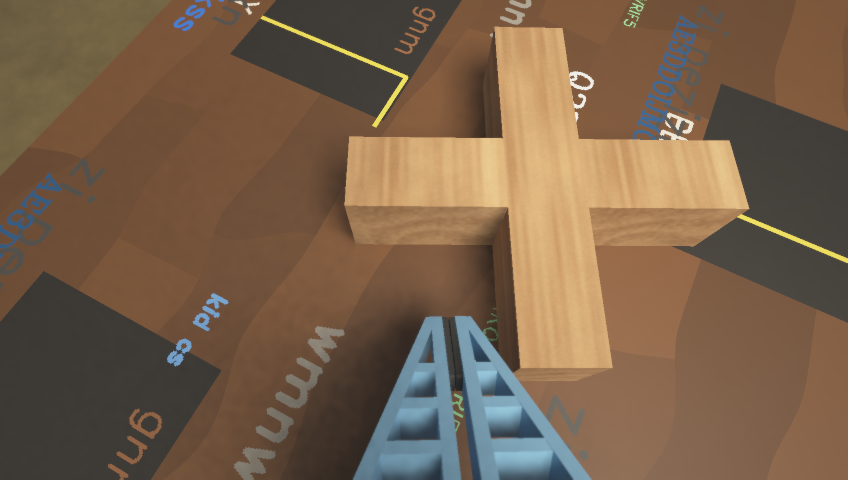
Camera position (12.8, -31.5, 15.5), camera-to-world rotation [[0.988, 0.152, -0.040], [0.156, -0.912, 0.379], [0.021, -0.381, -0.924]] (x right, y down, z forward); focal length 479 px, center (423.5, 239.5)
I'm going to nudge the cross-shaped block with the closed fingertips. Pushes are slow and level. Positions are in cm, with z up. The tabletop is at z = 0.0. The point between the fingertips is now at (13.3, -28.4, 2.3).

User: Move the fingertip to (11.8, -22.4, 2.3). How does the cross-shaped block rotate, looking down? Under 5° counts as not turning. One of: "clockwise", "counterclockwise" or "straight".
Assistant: clockwise

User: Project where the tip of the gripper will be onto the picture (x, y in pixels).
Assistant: (429, 134)
